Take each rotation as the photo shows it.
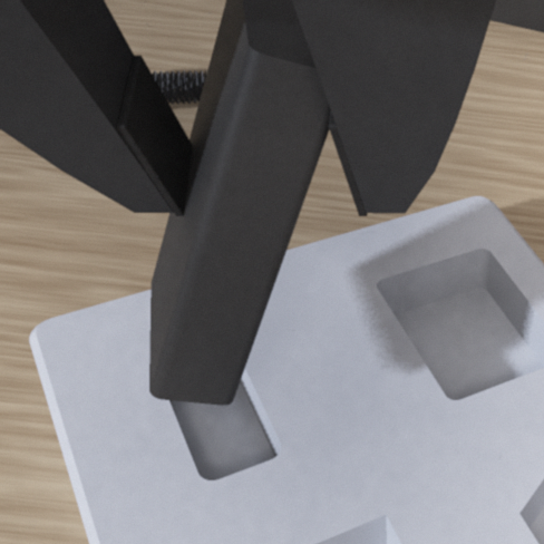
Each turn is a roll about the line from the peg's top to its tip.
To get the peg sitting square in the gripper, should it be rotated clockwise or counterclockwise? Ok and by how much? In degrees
18° clockwise
